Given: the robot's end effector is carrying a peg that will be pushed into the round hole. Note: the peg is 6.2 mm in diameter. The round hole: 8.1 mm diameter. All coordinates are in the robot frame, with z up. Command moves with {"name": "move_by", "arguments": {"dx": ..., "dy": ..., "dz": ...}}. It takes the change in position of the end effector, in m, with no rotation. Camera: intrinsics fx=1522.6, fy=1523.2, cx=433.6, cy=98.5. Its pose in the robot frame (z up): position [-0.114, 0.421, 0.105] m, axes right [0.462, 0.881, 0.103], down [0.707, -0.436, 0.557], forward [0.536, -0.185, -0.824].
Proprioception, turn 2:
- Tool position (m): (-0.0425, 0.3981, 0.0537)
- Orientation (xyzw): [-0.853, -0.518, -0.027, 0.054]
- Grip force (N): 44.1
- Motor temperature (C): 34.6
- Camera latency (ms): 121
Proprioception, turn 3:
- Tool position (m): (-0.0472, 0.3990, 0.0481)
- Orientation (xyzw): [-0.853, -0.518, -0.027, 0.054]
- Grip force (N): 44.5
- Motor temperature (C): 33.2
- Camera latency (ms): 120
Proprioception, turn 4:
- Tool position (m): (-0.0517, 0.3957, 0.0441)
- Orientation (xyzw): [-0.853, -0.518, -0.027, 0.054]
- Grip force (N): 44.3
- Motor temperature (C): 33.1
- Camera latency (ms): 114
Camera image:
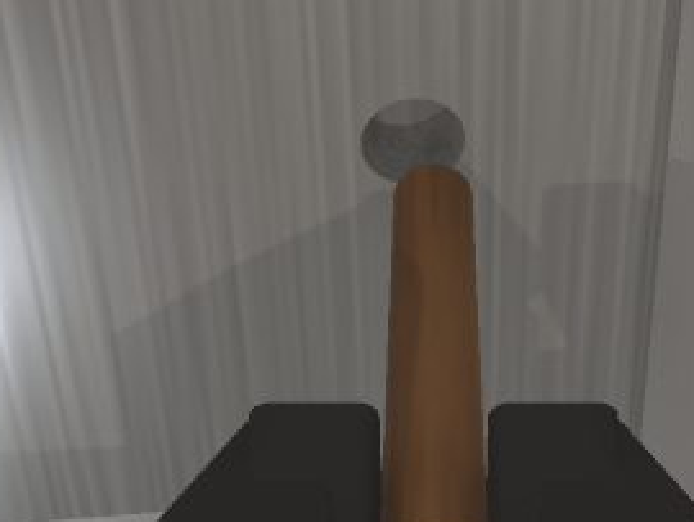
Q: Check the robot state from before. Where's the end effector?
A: (-0.0517, 0.3957, 0.0441)
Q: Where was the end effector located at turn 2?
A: (-0.0425, 0.3981, 0.0537)
